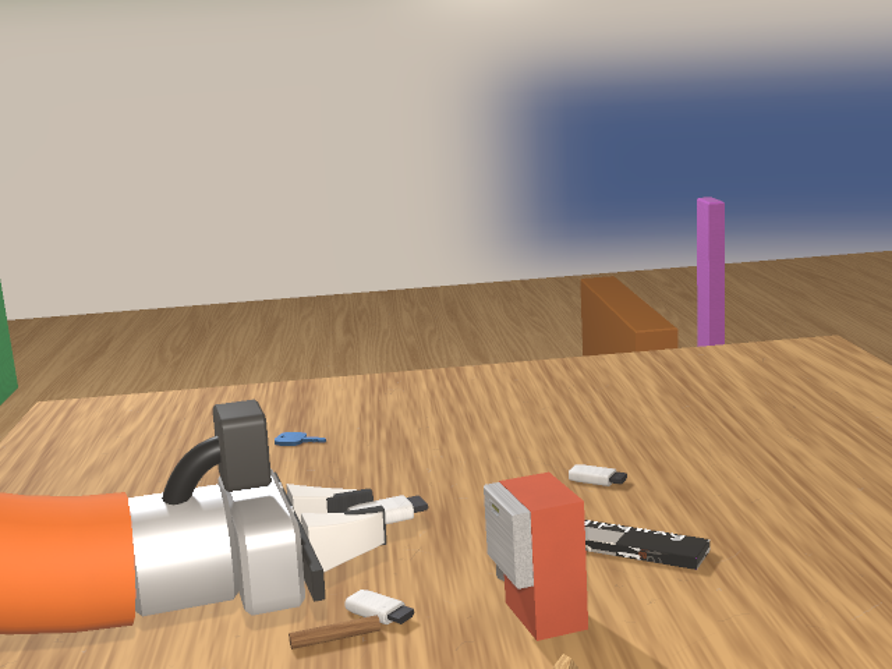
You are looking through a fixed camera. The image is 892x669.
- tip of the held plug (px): (424, 503)
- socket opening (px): (494, 509)
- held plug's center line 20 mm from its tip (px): (389, 510)
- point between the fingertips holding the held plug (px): (378, 515)
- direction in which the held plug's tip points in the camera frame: [0.93, -0.15, 0.34]
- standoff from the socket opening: 40.6 mm
